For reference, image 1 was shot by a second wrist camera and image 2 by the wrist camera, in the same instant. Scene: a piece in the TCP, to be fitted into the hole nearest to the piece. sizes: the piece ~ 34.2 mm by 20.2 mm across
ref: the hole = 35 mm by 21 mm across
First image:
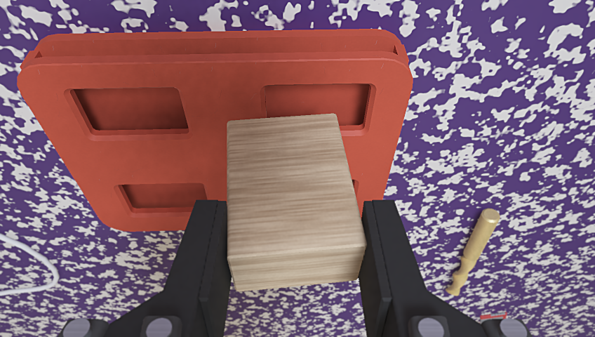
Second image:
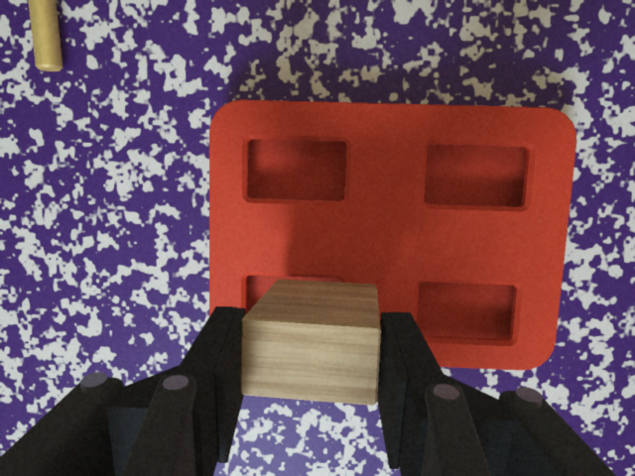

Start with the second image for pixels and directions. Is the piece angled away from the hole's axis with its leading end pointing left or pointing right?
right
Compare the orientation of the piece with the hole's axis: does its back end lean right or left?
left
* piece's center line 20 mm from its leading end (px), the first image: (288, 186)
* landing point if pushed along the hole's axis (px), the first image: (282, 116)
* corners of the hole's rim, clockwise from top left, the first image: (264, 88), (372, 86), (364, 133), (267, 134)
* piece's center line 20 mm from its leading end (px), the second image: (319, 328)
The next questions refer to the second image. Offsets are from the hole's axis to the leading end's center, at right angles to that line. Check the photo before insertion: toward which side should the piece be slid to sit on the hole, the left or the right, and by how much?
The left, 11.5 mm
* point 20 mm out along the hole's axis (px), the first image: (321, 155)
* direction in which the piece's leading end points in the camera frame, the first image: [-0.10, -0.77, 0.63]
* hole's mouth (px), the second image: (292, 305)
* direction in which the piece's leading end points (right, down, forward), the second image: [0.11, -0.12, 0.99]
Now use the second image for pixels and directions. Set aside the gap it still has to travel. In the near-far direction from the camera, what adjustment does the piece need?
Move it farther from the camera.
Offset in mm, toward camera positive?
3.4 mm
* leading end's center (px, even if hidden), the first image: (282, 138)
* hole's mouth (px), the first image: (317, 112)
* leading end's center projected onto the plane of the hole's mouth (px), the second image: (325, 301)
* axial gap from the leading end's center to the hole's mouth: 10.4 mm
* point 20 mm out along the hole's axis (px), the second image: (287, 322)
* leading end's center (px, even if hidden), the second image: (324, 310)
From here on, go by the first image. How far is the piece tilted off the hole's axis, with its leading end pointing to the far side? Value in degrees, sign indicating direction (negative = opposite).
-1
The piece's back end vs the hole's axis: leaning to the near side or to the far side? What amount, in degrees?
1° to the far side
